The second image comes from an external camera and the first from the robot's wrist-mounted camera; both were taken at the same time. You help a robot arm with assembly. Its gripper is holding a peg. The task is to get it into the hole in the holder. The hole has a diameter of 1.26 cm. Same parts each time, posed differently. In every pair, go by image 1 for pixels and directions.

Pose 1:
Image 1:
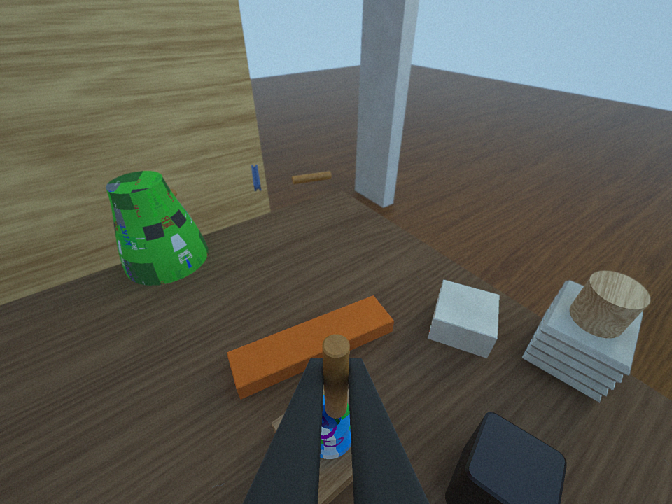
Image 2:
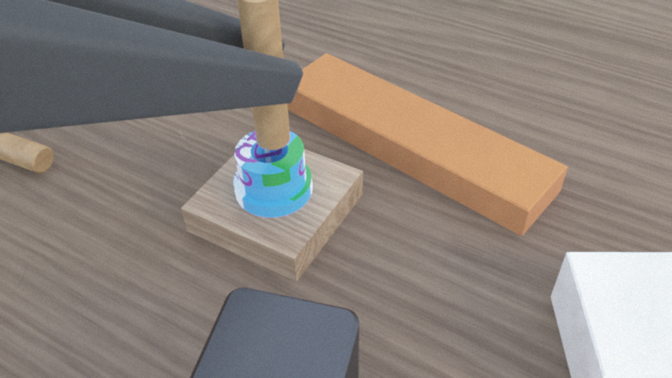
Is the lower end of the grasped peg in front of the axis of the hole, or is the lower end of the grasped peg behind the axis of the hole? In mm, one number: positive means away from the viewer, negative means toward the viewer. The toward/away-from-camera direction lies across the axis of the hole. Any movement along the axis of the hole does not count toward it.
0.8

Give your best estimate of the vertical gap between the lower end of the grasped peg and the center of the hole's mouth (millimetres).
6.8

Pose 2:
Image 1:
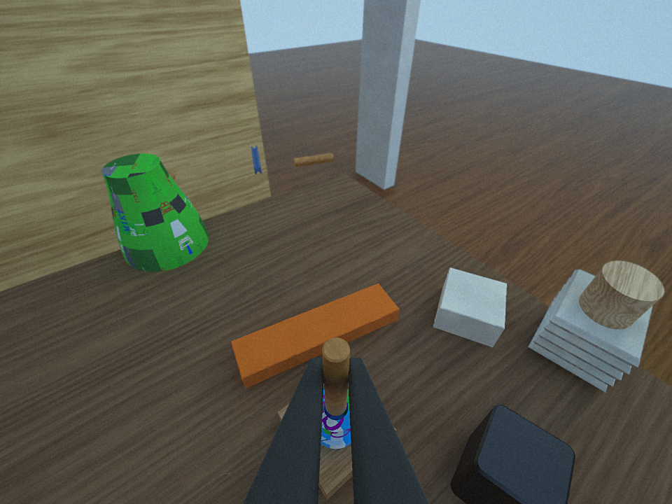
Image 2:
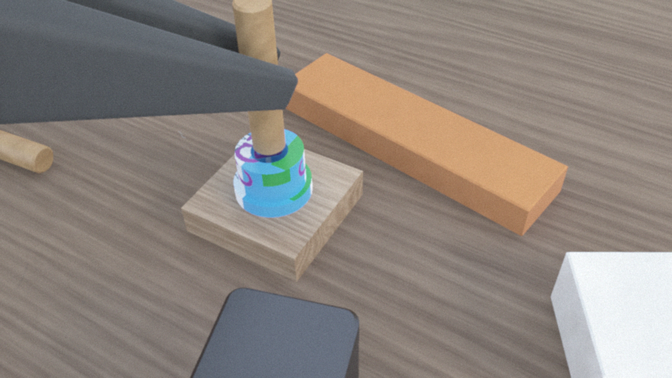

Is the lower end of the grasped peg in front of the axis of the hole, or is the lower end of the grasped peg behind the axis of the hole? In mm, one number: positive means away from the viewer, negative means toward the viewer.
0.2

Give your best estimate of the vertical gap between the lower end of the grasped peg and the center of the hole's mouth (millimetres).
2.0

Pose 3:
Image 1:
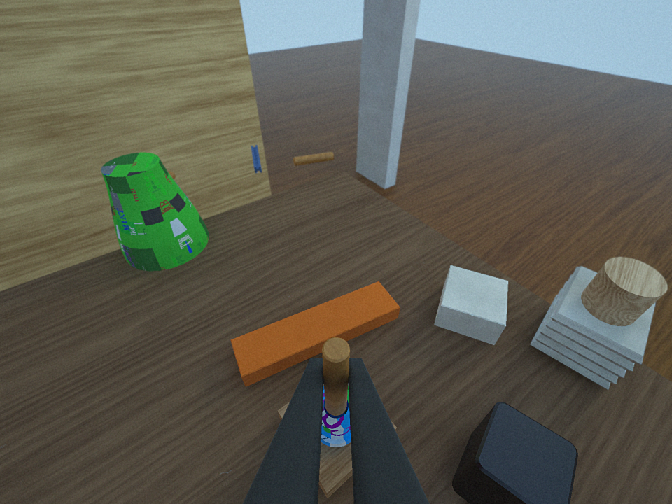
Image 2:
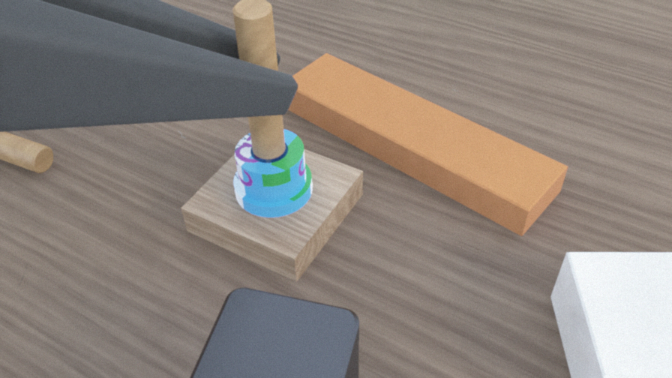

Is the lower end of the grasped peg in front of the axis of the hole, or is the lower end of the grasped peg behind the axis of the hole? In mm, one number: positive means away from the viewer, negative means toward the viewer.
0.0

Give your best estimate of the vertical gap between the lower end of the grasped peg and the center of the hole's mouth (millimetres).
0.2

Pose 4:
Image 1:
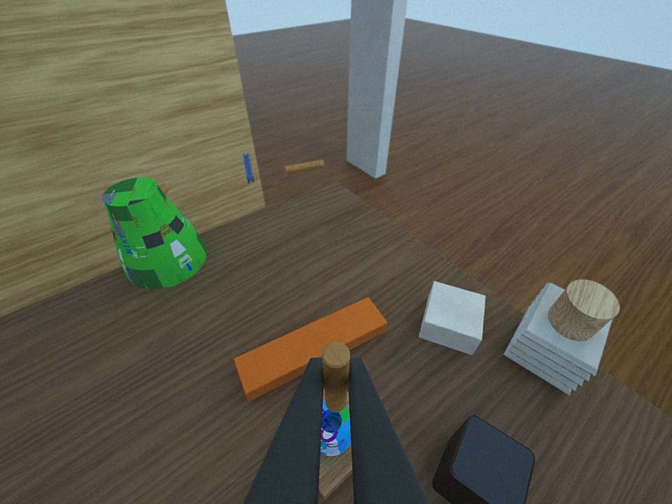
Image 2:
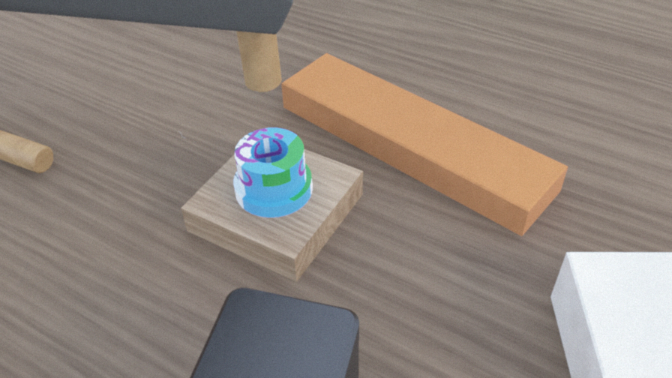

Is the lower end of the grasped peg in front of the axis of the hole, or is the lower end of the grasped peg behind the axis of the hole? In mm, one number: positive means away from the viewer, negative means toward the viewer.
0.0

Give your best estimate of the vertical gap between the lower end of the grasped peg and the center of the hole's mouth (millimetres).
29.1

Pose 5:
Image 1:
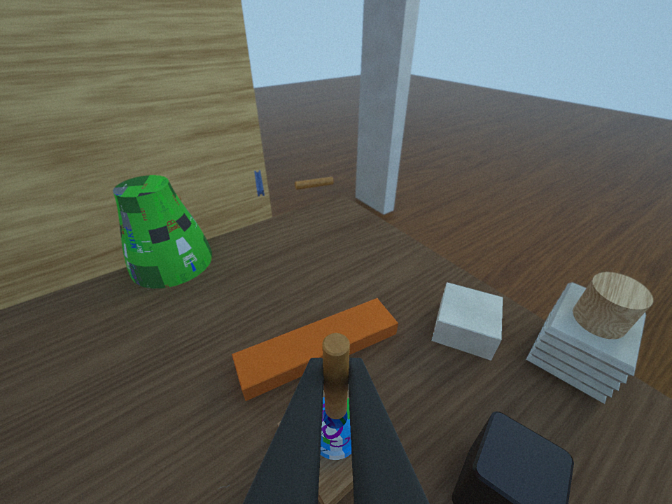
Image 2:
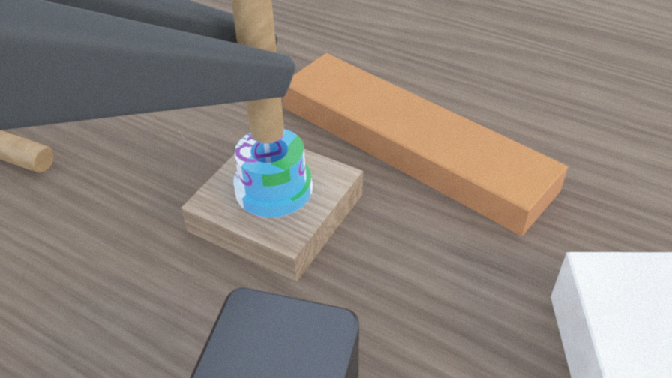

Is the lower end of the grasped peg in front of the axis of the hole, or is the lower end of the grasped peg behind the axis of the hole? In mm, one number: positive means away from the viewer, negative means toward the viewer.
0.0

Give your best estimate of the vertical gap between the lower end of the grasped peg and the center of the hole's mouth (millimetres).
7.2

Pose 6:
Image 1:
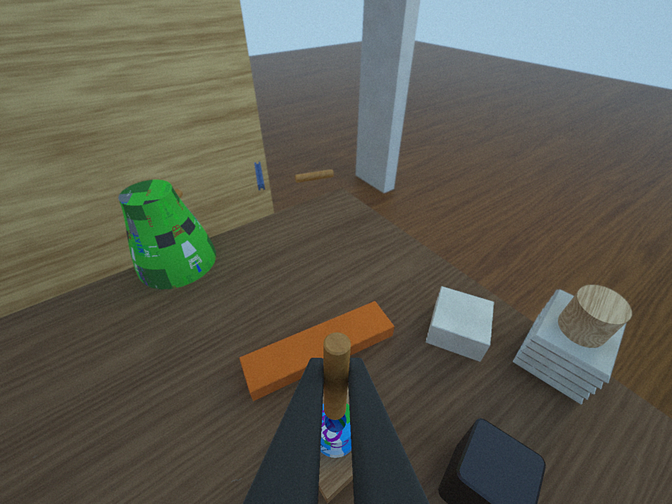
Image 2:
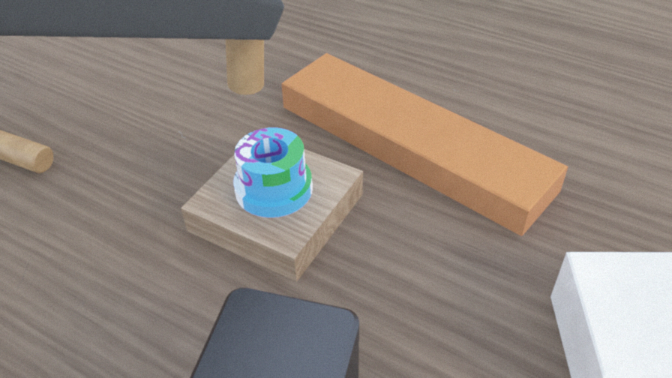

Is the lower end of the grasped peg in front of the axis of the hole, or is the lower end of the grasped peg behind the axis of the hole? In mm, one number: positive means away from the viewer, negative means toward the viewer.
-4.8

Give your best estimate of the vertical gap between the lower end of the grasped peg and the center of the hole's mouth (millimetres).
27.4
